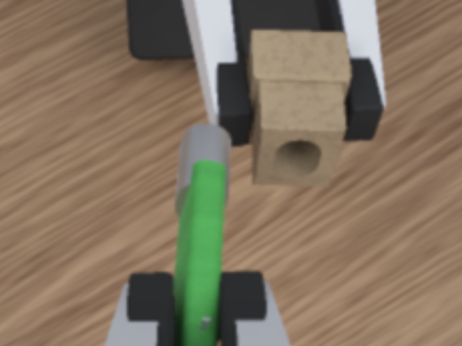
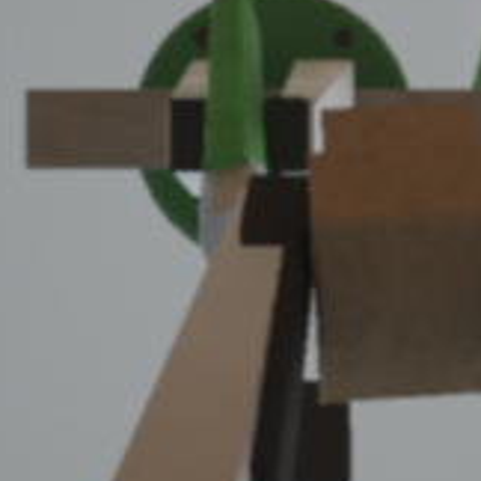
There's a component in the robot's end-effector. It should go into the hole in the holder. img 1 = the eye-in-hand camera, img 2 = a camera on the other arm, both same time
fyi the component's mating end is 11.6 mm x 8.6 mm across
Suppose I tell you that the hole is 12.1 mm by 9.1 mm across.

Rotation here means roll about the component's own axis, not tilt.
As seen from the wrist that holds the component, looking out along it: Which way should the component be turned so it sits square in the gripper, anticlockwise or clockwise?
anticlockwise
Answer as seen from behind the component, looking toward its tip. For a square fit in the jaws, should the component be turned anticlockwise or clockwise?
anticlockwise
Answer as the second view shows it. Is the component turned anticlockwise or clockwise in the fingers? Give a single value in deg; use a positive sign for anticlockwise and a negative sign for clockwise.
+12
